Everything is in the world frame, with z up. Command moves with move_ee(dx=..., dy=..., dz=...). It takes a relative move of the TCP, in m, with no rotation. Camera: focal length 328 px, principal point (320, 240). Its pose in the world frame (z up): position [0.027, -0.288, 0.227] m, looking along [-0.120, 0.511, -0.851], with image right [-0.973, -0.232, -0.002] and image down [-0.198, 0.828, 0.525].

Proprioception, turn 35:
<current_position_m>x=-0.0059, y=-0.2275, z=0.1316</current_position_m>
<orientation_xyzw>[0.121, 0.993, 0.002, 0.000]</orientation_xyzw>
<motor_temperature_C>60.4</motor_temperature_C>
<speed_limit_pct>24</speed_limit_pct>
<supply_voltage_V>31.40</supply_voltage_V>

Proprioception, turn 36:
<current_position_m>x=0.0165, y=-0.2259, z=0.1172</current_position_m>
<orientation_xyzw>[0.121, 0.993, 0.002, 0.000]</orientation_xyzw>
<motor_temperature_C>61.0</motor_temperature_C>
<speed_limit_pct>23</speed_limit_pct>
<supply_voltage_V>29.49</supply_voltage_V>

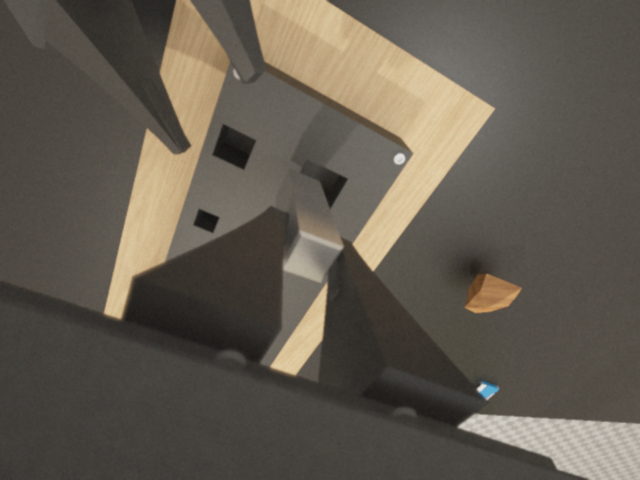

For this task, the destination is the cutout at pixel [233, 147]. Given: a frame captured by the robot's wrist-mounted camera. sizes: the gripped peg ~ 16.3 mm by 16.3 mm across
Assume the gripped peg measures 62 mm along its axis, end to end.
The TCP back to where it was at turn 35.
move_ee(dx=-0.0224, dy=-0.0016, dz=0.0144)
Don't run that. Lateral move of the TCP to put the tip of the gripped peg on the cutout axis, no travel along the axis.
move_ee(dx=0.0353, dy=-0.0073, dz=0.0000)
